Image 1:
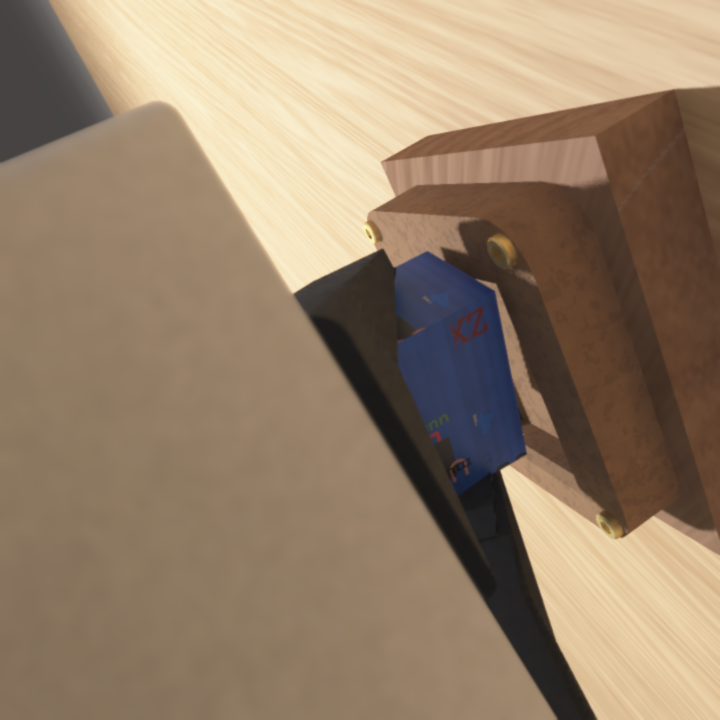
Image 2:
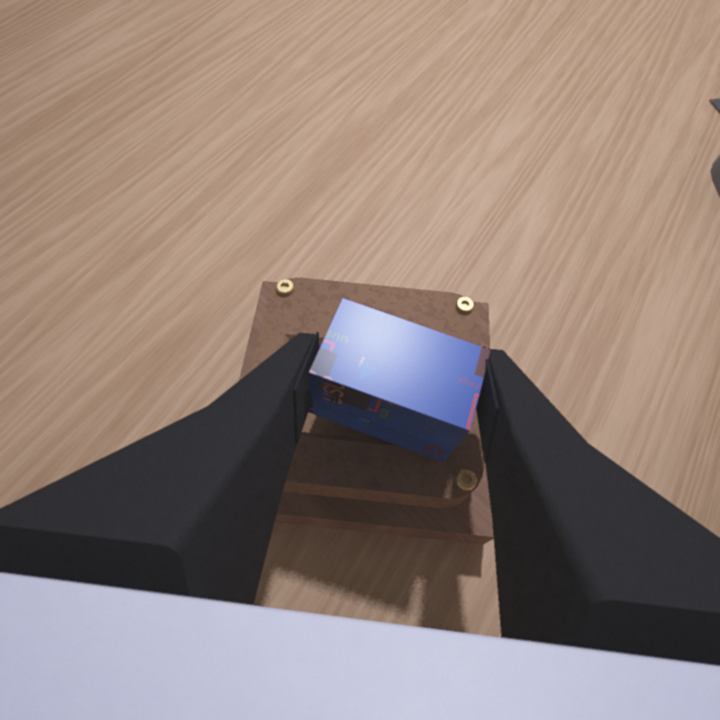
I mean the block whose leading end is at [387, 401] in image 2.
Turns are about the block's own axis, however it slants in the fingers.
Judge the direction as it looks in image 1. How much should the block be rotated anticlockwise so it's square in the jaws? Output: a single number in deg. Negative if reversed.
13
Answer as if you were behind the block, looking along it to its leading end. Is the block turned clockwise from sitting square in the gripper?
yes
